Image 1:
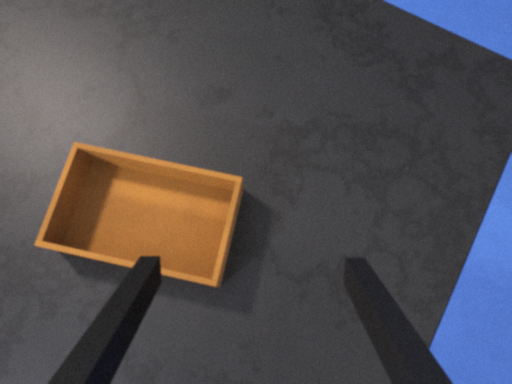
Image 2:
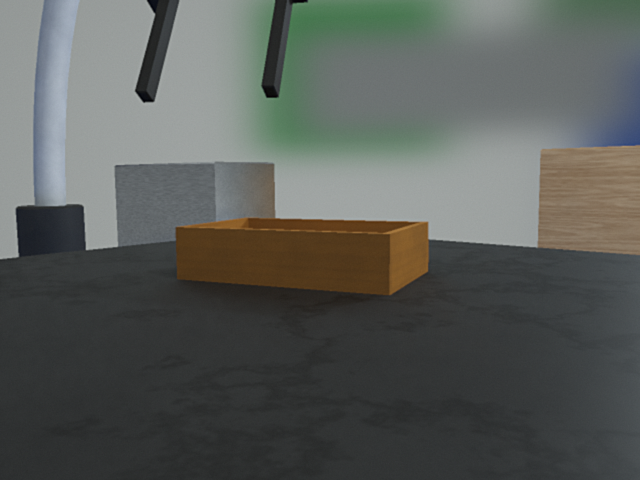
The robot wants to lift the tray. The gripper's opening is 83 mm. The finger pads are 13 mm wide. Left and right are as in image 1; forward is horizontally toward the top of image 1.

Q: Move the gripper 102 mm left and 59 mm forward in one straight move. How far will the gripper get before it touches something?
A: All the way
